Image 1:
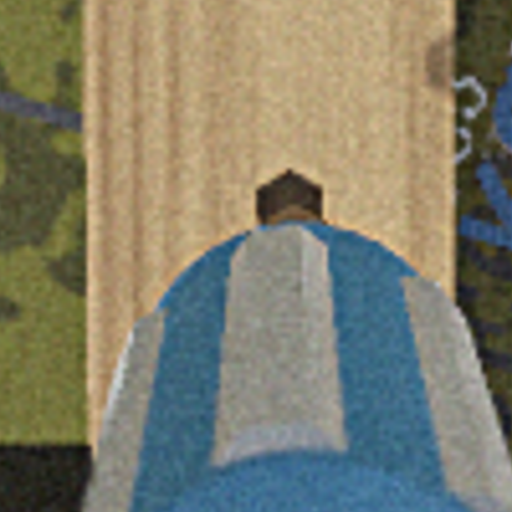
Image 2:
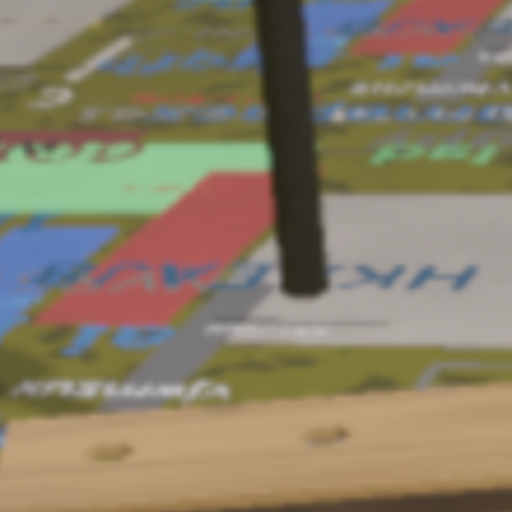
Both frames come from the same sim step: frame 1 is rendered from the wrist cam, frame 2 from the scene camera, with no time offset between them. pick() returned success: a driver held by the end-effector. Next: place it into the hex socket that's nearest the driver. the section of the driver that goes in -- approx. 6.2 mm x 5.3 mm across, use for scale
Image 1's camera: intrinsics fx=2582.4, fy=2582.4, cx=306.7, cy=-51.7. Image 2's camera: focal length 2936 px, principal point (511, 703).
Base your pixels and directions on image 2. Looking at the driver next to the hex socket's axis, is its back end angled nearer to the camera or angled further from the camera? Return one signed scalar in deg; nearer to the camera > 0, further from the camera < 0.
2
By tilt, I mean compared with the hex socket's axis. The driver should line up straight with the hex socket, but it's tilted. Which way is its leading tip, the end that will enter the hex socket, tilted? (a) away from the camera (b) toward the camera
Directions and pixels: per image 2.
a
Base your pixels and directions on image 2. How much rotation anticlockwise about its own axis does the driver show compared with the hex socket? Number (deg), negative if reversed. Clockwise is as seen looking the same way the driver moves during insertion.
0
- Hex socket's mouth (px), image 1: (290, 206)
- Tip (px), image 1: (294, 238)
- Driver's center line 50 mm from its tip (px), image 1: (299, 388)
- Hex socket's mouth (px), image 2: (324, 435)
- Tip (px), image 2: (305, 294)
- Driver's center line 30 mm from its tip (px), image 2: (283, 53)
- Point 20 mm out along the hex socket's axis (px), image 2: (311, 282)
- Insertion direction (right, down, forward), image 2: [0.06, 0.90, 0.42]
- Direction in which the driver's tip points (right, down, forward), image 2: [0.06, 0.89, 0.46]
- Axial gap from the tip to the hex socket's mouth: 18.7 mm
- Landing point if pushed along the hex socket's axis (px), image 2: (318, 437)
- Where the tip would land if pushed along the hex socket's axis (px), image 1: (285, 198)
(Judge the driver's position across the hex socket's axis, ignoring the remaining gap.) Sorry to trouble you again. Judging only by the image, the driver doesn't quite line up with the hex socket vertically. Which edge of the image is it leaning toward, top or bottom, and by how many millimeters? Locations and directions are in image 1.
Top, 0.8 mm
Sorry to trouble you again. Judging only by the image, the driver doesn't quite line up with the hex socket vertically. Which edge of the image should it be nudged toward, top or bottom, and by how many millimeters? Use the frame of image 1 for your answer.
Bottom, 0.8 mm
